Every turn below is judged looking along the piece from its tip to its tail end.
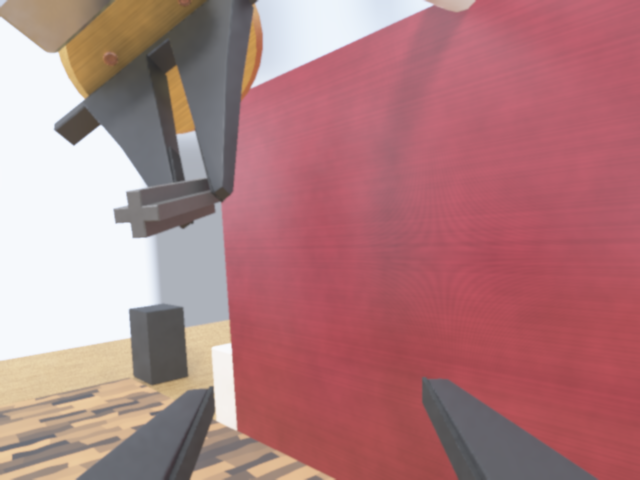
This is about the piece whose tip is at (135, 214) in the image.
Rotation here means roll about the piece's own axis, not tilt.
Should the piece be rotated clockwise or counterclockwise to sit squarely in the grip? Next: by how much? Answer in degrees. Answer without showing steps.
30° counterclockwise
